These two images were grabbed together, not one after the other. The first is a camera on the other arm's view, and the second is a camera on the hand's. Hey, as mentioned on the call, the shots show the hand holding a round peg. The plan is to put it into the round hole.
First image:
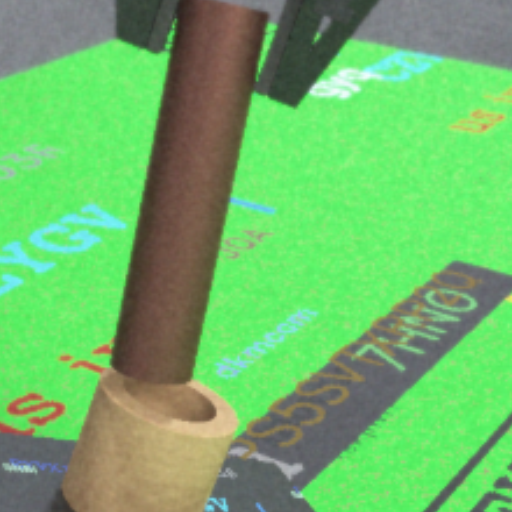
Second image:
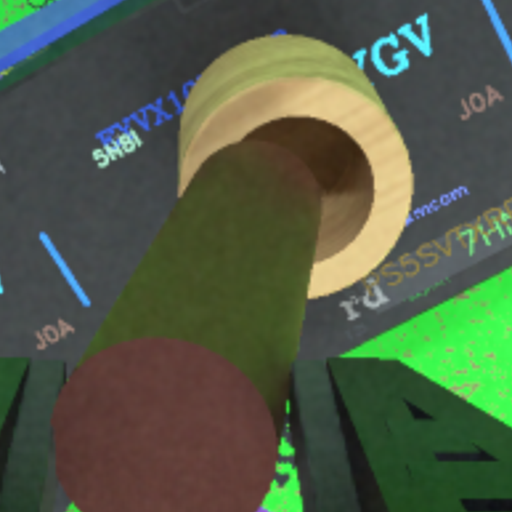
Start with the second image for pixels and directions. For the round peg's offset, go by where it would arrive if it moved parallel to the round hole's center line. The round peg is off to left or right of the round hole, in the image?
Left
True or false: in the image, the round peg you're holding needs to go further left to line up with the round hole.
False
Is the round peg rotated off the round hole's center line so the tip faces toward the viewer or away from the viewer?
Away
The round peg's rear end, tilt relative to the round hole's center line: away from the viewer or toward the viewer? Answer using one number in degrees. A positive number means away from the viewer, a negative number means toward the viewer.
-6.4
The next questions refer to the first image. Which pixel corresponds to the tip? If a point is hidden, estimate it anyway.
(151, 370)
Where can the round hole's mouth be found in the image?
(170, 397)
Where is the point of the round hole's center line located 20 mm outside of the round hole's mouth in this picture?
(213, 284)
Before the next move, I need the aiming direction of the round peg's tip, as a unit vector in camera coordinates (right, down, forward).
[-0.21, 0.94, 0.27]
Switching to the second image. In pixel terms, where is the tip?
(253, 207)
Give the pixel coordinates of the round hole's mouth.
(296, 192)
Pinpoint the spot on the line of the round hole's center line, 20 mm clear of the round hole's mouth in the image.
(314, 265)
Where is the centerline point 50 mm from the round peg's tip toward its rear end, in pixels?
(179, 401)
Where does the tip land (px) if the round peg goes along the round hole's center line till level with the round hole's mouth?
(252, 196)
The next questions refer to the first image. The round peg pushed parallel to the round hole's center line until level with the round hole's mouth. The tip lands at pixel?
(144, 388)
